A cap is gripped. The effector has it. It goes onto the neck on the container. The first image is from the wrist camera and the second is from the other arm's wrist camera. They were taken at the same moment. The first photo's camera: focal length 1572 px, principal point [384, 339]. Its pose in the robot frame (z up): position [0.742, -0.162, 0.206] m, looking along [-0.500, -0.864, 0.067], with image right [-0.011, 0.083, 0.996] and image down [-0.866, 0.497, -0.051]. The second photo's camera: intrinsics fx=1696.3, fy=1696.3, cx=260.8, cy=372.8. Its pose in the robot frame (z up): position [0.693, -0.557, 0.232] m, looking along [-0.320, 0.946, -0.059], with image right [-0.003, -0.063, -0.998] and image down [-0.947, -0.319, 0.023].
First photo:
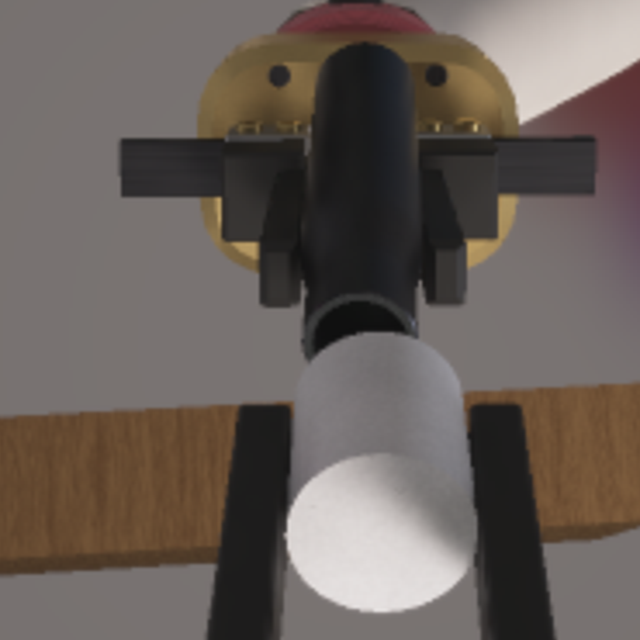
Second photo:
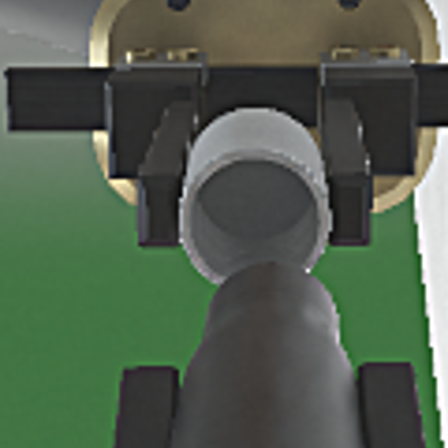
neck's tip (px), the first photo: [360, 342]
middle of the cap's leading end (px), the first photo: [378, 404]
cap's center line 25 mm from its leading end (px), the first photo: [382, 520]
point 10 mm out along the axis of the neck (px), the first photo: [359, 379]
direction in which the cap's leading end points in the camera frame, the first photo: [-0.02, -0.47, 0.88]
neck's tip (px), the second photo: [271, 325]
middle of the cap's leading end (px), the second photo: [254, 222]
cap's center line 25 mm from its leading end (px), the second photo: [255, 179]
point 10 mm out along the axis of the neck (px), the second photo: [272, 302]
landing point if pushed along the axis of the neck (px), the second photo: [250, 274]
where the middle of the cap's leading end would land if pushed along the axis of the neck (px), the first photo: [378, 301]
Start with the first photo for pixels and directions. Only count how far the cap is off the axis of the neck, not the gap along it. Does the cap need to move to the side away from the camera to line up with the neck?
Yes
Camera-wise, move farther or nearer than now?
Farther
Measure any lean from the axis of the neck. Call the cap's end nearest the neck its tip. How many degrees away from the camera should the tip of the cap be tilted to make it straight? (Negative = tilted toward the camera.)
-2°
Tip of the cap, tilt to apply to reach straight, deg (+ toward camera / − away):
2°
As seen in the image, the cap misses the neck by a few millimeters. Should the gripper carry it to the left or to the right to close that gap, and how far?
To the left, 2.5 mm
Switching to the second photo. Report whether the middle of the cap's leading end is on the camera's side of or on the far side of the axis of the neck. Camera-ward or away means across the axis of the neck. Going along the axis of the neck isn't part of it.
camera's side
